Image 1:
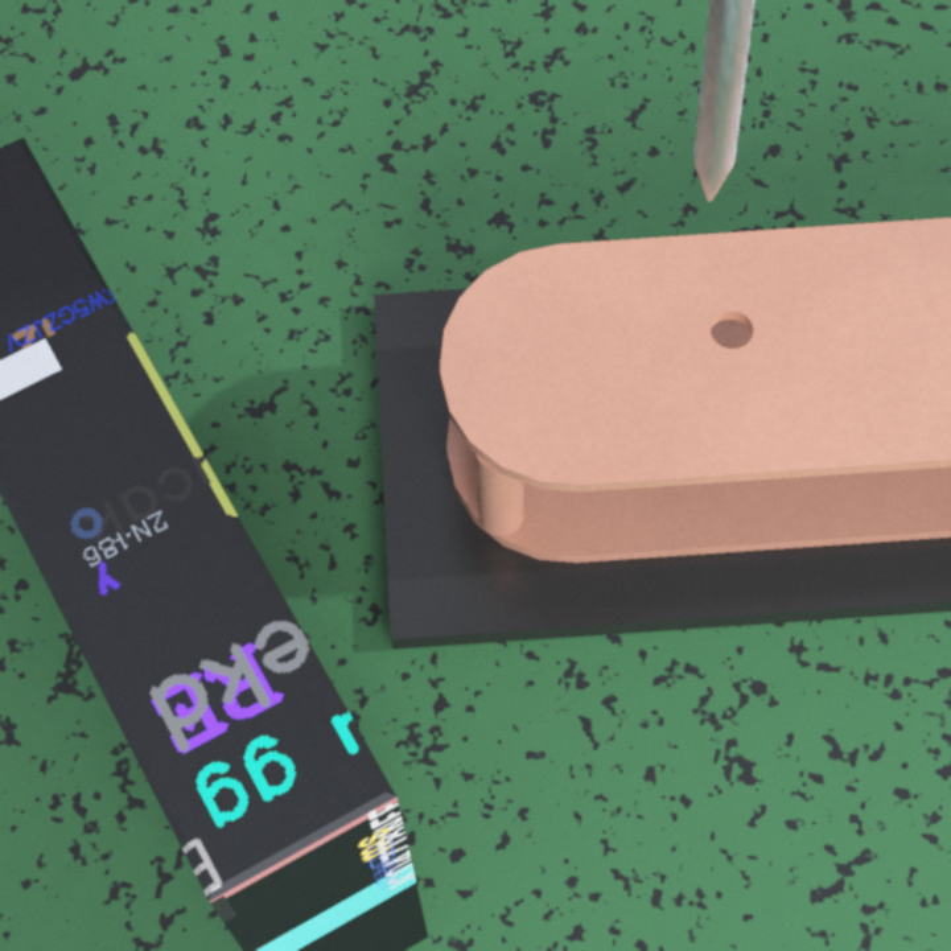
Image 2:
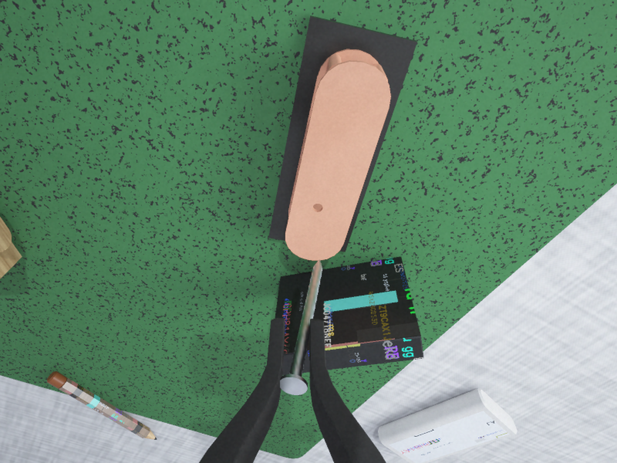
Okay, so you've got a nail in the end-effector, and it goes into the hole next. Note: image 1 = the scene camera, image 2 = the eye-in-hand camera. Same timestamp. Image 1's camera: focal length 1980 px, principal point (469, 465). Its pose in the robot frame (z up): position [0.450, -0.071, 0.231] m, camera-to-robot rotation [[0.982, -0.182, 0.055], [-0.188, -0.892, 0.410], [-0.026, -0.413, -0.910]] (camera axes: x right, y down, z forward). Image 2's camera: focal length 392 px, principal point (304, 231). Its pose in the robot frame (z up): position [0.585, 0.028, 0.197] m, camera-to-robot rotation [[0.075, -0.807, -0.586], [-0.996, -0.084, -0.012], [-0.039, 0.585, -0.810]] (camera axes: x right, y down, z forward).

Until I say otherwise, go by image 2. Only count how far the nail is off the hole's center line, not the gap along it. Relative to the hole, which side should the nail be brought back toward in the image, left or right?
Left
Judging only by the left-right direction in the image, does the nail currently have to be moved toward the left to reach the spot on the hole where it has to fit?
Yes
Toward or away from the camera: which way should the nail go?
Toward the camera
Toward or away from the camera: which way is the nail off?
Away from the camera
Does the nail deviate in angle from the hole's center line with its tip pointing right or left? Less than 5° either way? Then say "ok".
Right
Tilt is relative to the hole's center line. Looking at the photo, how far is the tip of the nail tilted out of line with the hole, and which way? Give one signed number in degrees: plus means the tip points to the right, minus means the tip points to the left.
6.9°
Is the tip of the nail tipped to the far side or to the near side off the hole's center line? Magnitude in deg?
1.5° to the far side
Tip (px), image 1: (709, 198)
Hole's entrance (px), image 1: (731, 329)
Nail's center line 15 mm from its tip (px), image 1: (722, 84)
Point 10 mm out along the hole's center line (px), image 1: (741, 282)
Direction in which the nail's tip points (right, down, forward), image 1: [0.03, 0.52, 0.85]
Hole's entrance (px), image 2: (317, 207)
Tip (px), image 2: (319, 259)
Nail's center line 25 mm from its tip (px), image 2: (310, 304)
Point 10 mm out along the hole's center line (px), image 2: (317, 220)
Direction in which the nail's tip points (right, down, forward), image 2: [0.16, -0.56, 0.81]
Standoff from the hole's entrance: 30 mm
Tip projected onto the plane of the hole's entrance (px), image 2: (320, 218)
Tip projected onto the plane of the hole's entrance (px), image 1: (685, 352)
